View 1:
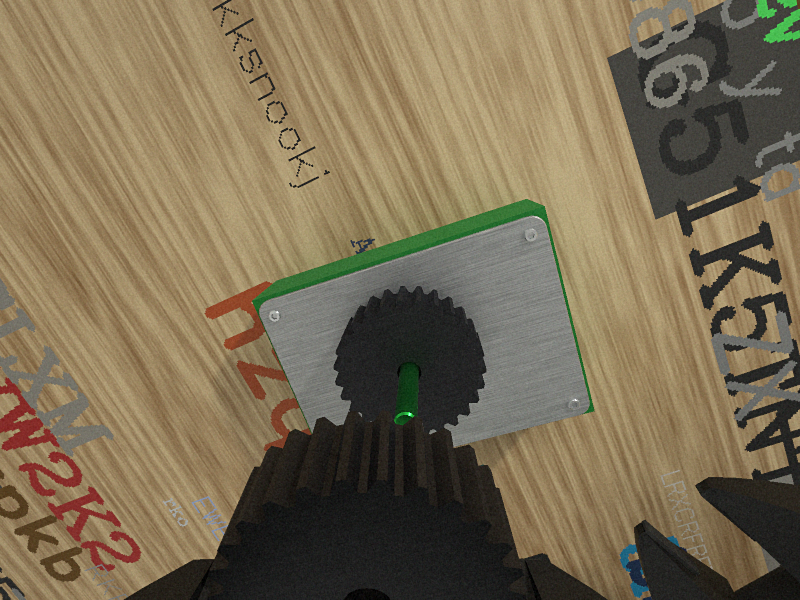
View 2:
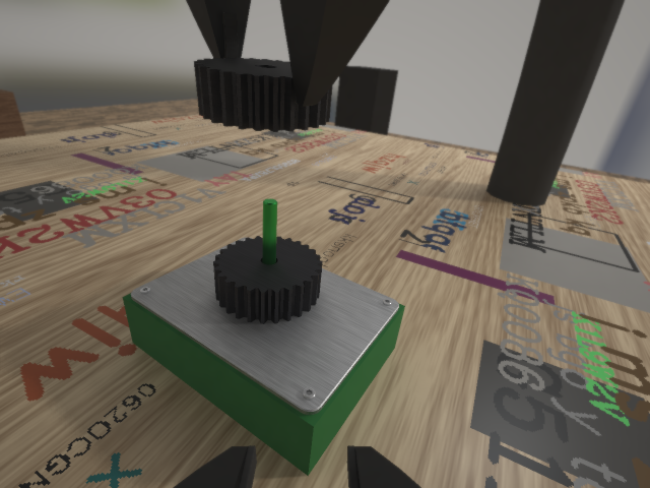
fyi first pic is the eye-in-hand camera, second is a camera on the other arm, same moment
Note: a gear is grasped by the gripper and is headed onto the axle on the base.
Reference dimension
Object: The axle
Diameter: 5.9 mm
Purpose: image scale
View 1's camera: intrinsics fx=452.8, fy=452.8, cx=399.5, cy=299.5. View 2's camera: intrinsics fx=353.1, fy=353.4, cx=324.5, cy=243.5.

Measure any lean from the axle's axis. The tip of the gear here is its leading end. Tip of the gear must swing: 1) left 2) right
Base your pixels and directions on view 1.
2

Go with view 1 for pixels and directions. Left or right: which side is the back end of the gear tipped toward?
Right

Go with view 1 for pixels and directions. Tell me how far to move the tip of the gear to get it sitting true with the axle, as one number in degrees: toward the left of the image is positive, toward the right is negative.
-3°

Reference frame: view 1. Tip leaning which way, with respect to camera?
Toward the camera.

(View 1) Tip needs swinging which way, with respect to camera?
Away from the camera.

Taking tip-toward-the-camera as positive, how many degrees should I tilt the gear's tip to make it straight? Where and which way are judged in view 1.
-2 degrees

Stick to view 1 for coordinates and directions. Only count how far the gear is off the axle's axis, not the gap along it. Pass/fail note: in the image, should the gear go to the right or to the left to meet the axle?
To the right
